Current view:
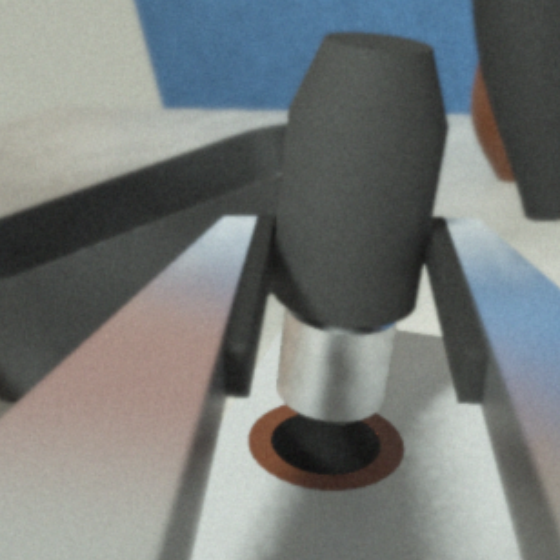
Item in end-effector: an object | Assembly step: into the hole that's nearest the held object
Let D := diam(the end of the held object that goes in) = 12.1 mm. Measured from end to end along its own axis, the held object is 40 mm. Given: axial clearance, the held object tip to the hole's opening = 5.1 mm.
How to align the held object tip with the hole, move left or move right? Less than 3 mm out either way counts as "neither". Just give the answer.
neither
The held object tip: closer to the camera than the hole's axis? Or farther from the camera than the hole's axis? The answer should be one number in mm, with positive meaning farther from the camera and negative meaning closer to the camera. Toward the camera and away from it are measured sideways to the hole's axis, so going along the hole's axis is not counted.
0.0
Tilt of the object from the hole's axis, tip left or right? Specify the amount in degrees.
4° left
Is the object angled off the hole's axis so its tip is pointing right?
No
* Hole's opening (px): (325, 441)
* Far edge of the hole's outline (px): (327, 411)
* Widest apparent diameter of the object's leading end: 75 px
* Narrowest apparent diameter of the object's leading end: 41 px
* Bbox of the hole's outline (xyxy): [271, 411, 380, 475]
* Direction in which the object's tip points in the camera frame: [-0.09, 0.89, 0.45]
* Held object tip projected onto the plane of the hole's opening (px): (325, 441)
